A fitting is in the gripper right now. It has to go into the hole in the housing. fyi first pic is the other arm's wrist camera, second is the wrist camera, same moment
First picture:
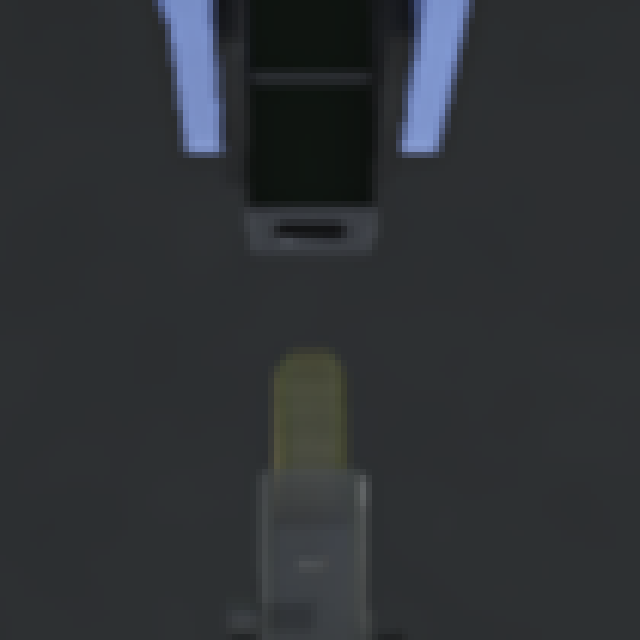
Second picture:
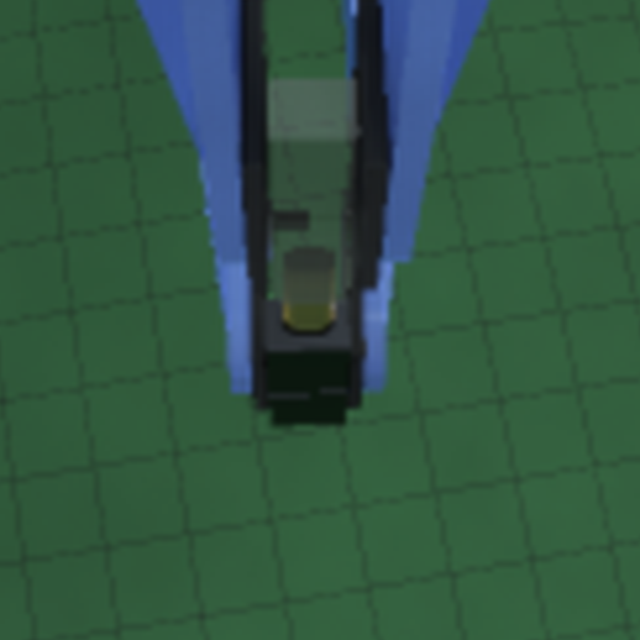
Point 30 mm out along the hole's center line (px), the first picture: (314, 583)
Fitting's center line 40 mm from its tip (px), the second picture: (312, 120)

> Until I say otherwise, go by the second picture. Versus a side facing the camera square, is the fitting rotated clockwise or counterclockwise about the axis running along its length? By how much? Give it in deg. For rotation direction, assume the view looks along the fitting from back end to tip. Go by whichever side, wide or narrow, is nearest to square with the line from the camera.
Can't tell exactly from this view: somewhere between 5° clockwise and 24° counterclockwise. I'd look again from closer, or from another side.
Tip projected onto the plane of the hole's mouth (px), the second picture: (308, 356)
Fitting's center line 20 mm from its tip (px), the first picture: (313, 588)

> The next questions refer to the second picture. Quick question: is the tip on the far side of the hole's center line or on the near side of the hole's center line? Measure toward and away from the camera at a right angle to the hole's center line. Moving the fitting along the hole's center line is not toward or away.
Near side

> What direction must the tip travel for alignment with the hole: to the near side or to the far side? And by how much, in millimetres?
Far side, 4.8 mm

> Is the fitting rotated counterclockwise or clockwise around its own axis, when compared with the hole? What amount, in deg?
Hard to tell from this view: somewhere between 7° clockwise and 22° counterclockwise. A closer look or another angle would help.
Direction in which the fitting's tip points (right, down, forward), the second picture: [0.01, 0.38, 0.93]

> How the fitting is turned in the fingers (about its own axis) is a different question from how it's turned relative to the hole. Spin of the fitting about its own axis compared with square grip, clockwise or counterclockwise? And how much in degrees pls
Unclear from this view: probably between 25° clockwise and 4° counterclockwise. A closer look or another angle would help.
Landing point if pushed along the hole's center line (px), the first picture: (309, 259)
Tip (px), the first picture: (310, 356)
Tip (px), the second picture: (308, 322)
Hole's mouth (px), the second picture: (308, 322)
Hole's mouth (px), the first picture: (311, 233)
